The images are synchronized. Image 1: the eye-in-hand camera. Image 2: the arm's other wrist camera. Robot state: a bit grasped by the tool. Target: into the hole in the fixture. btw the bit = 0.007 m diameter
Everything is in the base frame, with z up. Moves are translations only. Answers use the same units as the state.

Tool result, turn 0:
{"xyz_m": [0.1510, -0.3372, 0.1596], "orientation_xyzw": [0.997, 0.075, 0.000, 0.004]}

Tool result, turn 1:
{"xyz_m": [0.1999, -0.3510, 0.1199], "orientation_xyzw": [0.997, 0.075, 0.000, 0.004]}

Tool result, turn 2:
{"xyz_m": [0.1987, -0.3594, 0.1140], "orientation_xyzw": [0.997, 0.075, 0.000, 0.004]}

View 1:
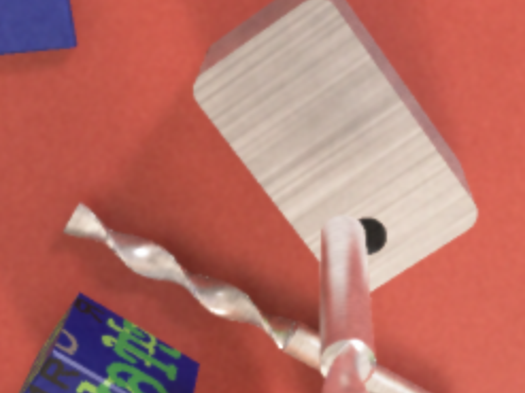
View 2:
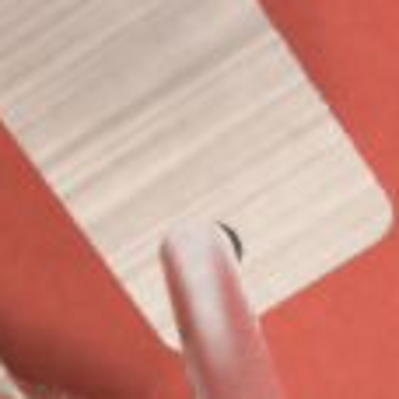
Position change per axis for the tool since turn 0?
[0.0477, -0.0222, -0.0456]

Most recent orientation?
[0.997, 0.075, 0.000, 0.004]
